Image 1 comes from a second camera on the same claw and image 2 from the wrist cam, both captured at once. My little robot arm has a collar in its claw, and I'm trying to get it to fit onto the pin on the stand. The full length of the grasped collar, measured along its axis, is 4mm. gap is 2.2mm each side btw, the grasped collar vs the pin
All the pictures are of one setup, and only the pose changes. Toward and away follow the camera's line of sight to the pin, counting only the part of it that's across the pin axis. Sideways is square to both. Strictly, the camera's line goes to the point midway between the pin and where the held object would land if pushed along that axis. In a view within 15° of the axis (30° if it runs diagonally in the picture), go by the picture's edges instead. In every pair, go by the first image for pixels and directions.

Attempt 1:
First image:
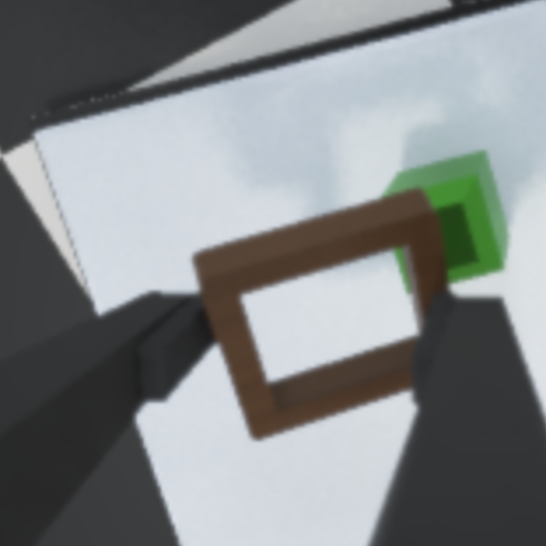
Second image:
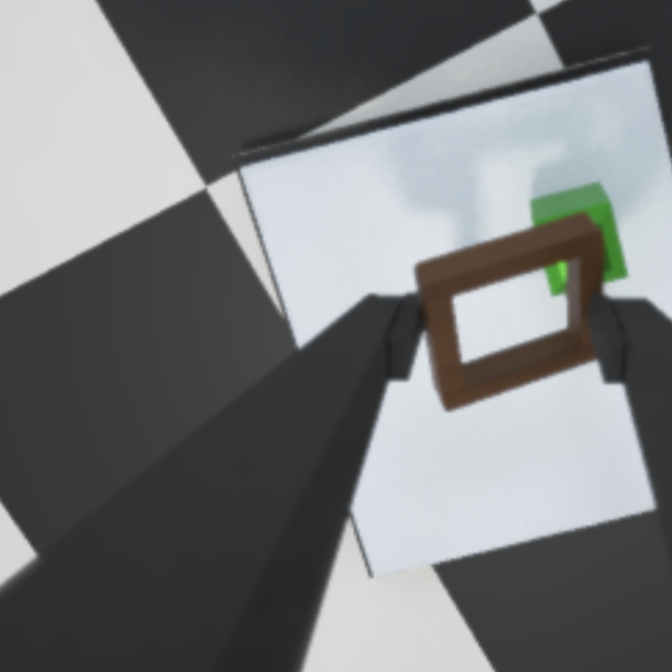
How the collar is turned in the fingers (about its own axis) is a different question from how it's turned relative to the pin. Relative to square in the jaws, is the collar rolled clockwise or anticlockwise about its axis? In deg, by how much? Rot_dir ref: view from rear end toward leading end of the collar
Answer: Anticlockwise, 5 deg

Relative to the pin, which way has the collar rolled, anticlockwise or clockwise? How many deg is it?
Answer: Clockwise, 6 deg

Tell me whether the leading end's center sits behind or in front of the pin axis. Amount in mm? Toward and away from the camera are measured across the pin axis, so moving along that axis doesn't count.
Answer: Behind, 8 mm

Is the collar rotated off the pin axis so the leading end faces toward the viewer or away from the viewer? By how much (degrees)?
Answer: Toward, 13 deg

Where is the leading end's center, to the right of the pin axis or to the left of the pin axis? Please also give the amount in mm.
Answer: Left, 6 mm
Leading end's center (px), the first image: (330, 302)
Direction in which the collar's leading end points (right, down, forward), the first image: [-0.39, -0.59, 0.71]
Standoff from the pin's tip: 10 mm

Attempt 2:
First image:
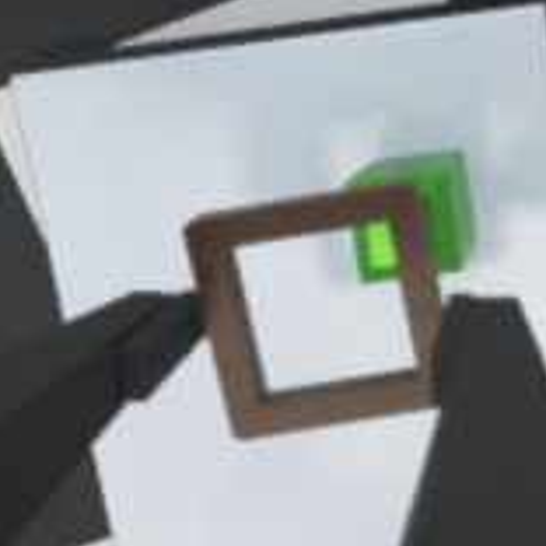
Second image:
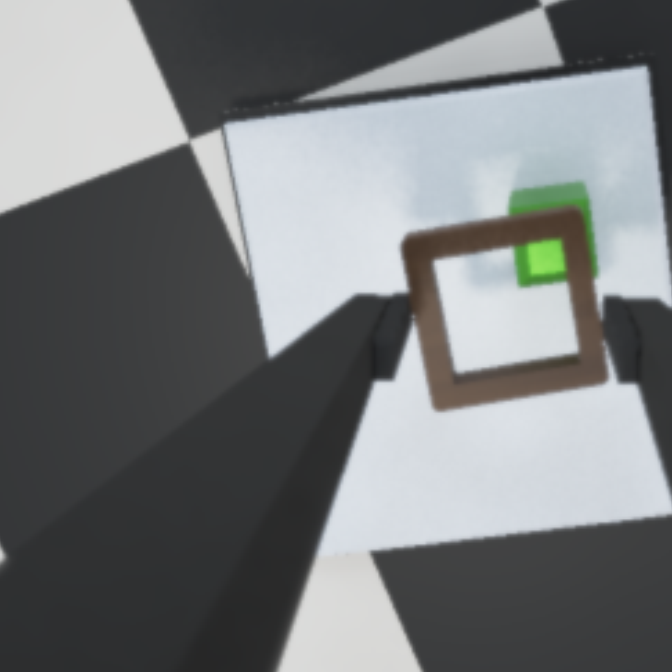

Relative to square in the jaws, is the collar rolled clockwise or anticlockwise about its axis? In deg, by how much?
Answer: Anticlockwise, 11 deg

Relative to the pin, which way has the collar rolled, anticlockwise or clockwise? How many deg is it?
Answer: Anticlockwise, 2 deg

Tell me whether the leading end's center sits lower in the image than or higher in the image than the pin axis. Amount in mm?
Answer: Lower, 5 mm

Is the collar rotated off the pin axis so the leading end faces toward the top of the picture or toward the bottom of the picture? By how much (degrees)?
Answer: Up, 1 deg

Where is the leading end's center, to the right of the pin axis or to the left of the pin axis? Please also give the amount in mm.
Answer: Left, 6 mm
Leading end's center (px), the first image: (329, 303)
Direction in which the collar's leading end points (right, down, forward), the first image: [-0.02, -0.22, 0.98]
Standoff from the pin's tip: 7 mm

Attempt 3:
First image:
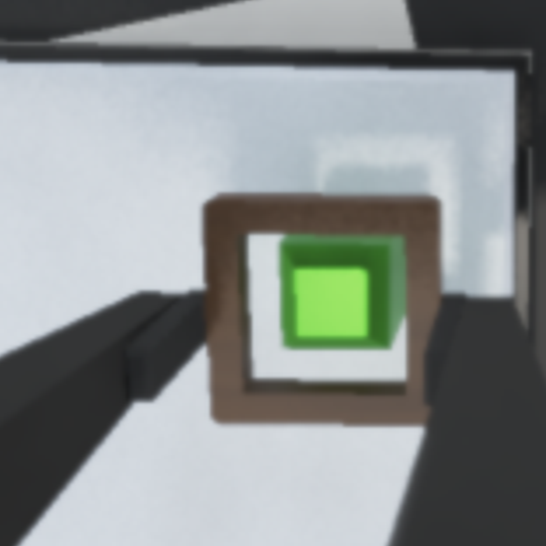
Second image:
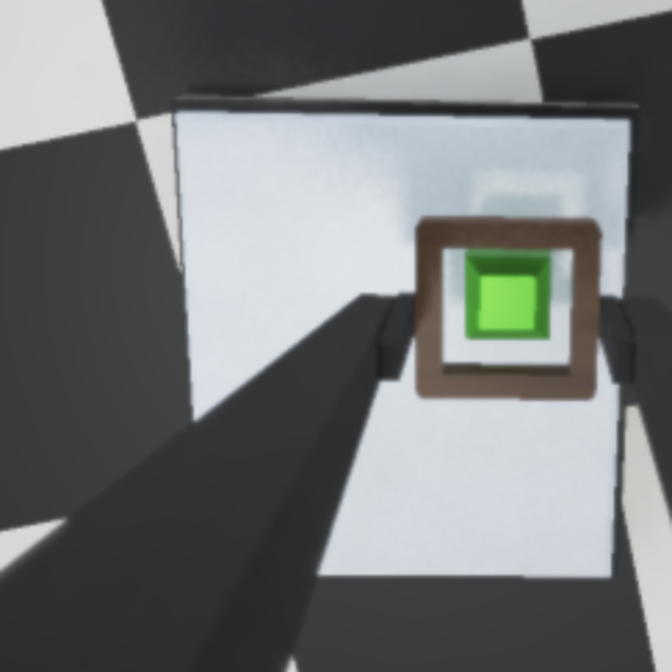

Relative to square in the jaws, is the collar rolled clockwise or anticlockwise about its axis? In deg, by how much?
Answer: 0 deg

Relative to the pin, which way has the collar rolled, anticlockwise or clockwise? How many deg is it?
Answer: 0 deg

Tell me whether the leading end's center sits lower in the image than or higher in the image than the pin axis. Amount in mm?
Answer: 0 mm

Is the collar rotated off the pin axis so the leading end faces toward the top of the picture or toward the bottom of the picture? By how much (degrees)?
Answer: 0 deg

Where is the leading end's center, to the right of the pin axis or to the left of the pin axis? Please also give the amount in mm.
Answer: 0 mm
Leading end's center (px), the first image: (330, 303)
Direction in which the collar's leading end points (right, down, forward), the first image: [-0.02, -0.22, 0.98]
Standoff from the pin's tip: 0 mm

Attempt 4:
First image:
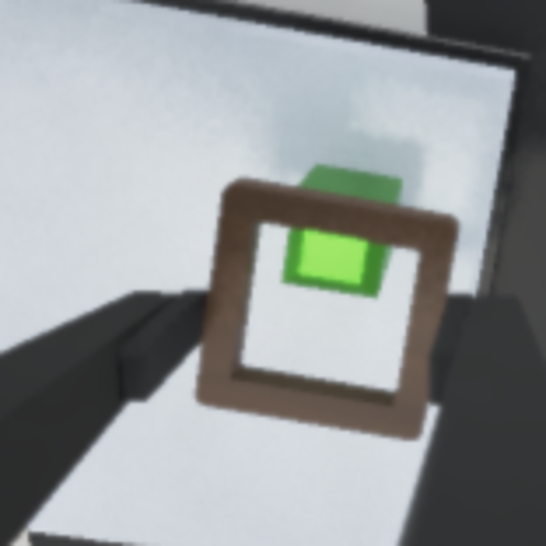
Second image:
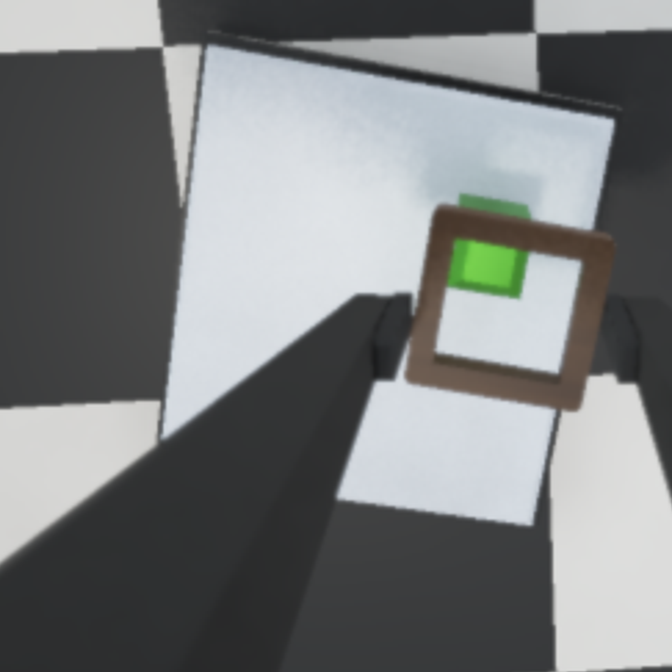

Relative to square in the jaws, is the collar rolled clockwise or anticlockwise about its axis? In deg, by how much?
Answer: Clockwise, 10 deg

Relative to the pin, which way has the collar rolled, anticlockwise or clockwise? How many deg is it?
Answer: 0 deg

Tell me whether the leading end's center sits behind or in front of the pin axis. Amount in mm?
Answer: 0 mm

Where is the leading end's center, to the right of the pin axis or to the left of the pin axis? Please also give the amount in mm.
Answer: Right, 2 mm
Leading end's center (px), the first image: (332, 303)
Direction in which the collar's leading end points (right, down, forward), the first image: [-0.02, -0.22, 0.98]
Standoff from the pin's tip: 15 mm
